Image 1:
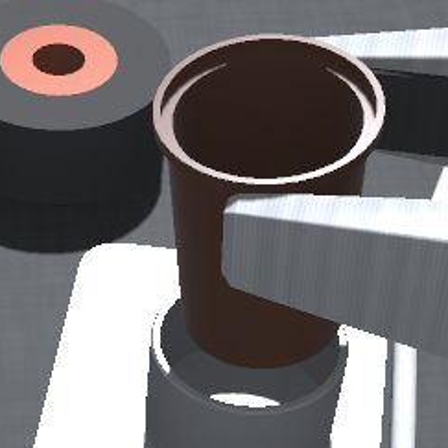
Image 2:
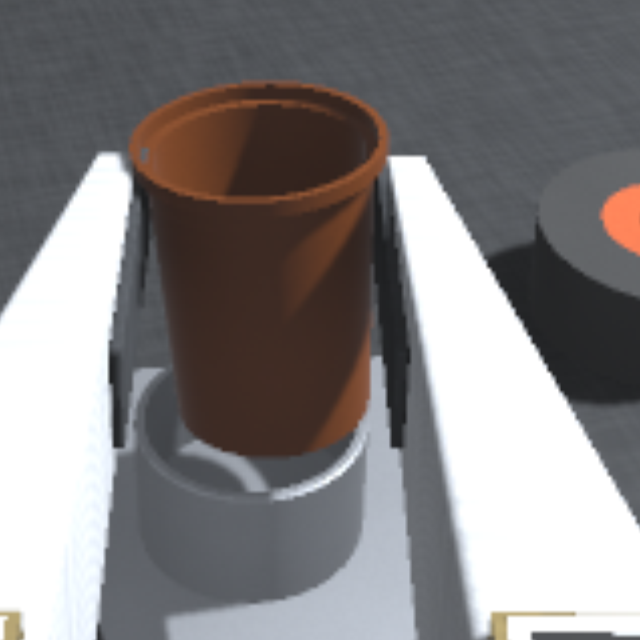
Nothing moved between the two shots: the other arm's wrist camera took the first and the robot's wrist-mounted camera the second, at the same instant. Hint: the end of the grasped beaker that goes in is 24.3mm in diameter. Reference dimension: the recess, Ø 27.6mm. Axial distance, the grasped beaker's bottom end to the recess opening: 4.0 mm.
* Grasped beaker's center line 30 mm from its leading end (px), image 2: (262, 193)
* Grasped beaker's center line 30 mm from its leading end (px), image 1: (266, 151)
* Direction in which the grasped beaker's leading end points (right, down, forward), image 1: [0.09, 0.57, 0.81]

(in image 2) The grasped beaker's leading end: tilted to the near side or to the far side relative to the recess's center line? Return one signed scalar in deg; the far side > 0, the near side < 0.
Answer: -5

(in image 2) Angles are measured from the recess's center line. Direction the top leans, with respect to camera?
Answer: Away from the camera.
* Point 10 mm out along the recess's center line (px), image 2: (251, 356)
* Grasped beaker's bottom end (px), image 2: (273, 397)

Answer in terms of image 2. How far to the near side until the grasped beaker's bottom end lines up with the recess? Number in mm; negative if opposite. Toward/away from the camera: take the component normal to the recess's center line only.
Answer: -1

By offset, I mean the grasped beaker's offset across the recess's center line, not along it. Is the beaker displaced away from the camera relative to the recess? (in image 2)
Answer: No
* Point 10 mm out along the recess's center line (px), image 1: (256, 290)
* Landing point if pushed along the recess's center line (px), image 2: (273, 420)

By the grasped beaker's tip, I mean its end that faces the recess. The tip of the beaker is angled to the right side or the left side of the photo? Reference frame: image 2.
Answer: It is angled to the right side.

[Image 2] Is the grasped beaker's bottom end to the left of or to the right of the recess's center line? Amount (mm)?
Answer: Right, 3 mm

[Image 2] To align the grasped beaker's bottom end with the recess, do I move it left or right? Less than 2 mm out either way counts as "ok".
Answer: Left
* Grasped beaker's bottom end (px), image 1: (262, 308)
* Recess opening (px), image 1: (249, 339)
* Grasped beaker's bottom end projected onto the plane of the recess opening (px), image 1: (259, 328)
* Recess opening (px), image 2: (251, 415)

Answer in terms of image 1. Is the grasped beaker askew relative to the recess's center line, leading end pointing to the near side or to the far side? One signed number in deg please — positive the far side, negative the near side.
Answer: 3
